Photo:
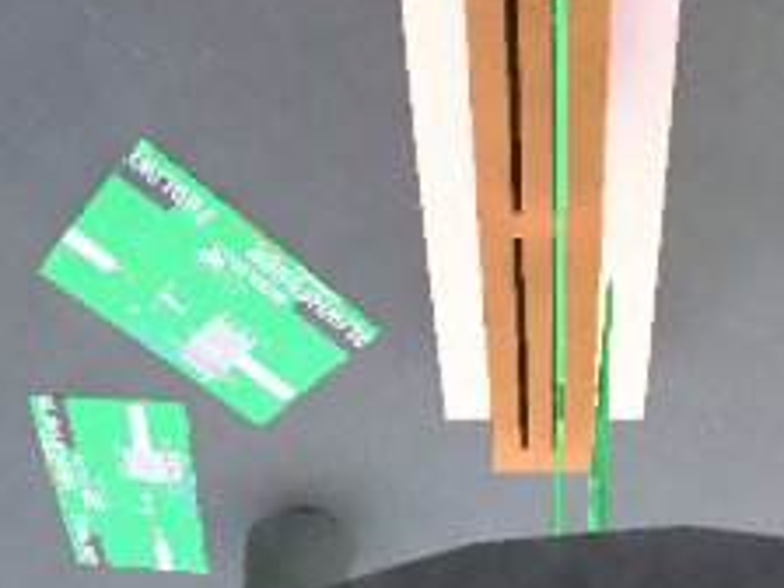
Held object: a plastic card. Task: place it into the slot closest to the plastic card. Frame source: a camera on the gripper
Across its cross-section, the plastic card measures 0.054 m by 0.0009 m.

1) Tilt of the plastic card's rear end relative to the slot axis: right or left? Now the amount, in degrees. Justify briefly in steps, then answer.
Tip at [598, 402]
30 mm back along its center line: [593, 518]
If it were straight, that would be at [605, 521]
The difference has a component of 11.4 px left
At about 6.22 px/mm, that's 11.4 / 6.22 = 1.8 mm
Its rear end leans asin(1.8 / 30) = 3° that way, so its tip points right
Final answer: 3 degrees left

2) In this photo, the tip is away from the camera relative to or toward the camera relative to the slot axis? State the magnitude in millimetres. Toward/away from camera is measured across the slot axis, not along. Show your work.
Tip at [598, 402], slot at [521, 354]
Gap along the axis ≈ 19.7 mm
Pushed straight in, it lands at [594, 340]
Its miss has a component of 13.4 px toward the camera
Scale that way ≈ 3.91 px/mm
Offset = 13.4 / 3.91 = 3.4 mm
Final answer: 3.4 mm toward

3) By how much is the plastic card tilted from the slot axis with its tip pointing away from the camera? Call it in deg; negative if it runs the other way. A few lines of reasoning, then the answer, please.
Tip at [598, 402]
30 mm back along its center line: [593, 518]
If it were straight, that would be at [605, 521]
The difference has a component of 2.1 px toward the camera
At about 4.16 px/mm, that's 2.1 / 4.16 = 0.5 mm
Its rear end leans asin(0.5 / 30) = 1° that way, so its tip points away from the camera
Final answer: 1

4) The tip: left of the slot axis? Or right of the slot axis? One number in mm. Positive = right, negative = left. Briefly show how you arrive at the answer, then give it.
Tip at [598, 402], slot at [521, 354]
Gap along the axis ≈ 19.7 mm
Pushed straight in, it lands at [594, 340]
Its miss has a component of 73.2 px right
Scale that way ≈ 5.02 px/mm
Offset = 73.2 / 5.02 = 14.6 mm
Final answer: 14.6
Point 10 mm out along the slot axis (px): [520, 384]
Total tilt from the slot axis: 4 degrees
